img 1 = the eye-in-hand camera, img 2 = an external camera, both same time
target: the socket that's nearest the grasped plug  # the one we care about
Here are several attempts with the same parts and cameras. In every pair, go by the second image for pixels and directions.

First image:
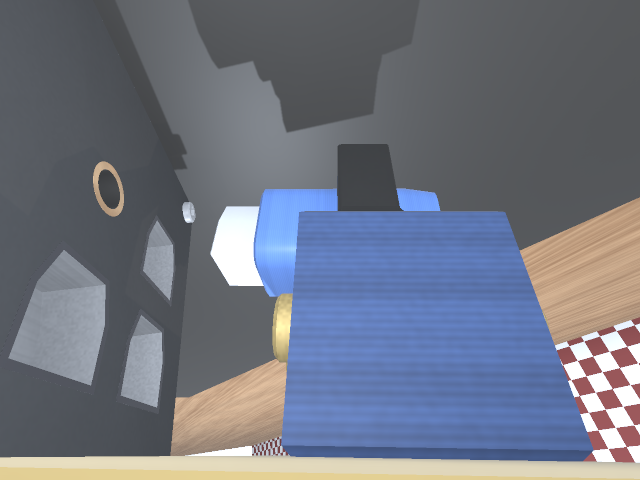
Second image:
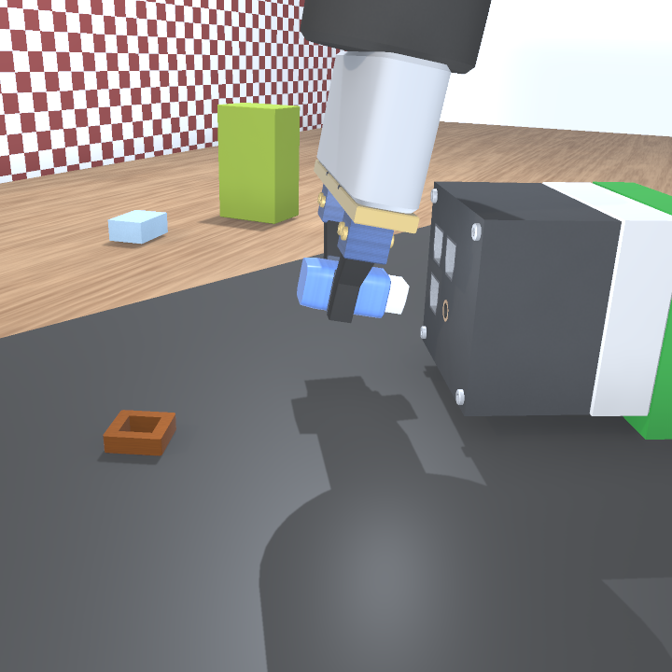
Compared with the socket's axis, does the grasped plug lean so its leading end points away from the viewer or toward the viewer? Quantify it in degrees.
6° away
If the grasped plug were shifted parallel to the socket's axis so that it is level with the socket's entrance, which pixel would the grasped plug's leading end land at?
(435, 296)

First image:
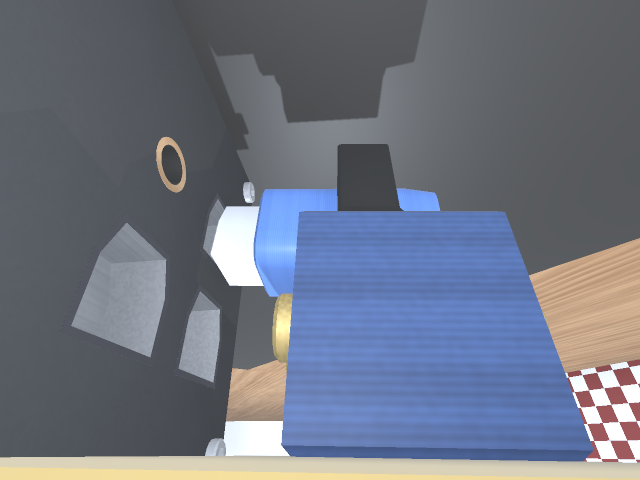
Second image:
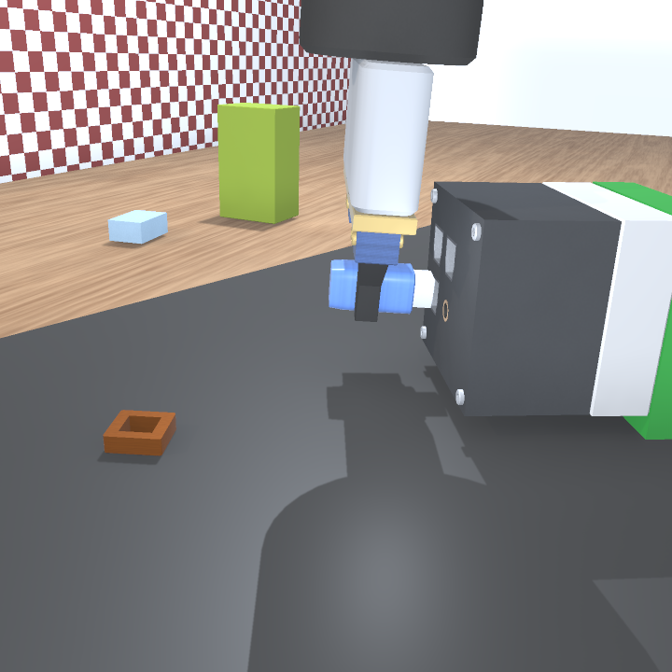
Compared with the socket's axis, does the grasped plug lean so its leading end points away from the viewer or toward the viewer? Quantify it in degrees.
3° toward
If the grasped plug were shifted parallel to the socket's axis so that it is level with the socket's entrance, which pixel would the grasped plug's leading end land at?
(434, 290)

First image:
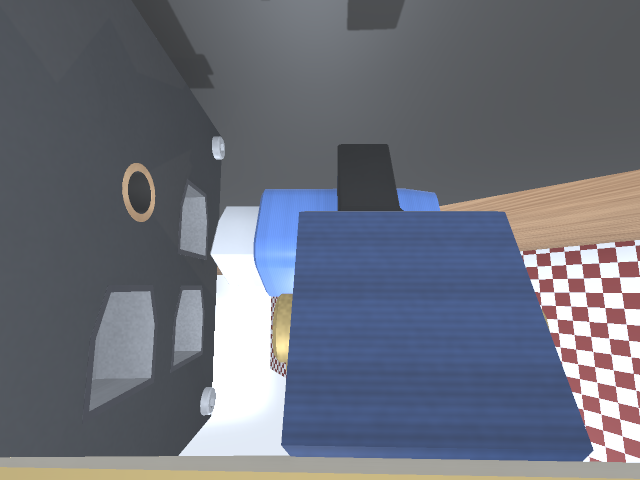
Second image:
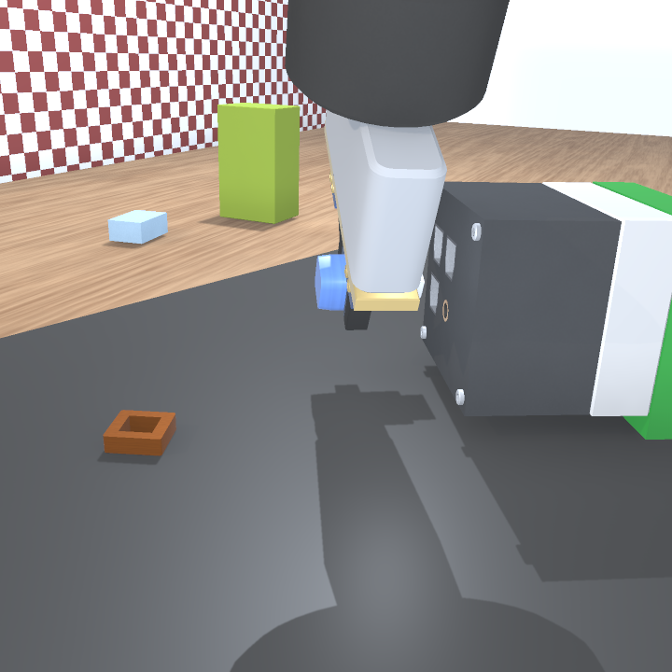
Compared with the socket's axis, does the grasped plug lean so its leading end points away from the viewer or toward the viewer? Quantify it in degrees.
3° away
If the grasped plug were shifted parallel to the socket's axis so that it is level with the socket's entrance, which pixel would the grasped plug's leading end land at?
(434, 282)
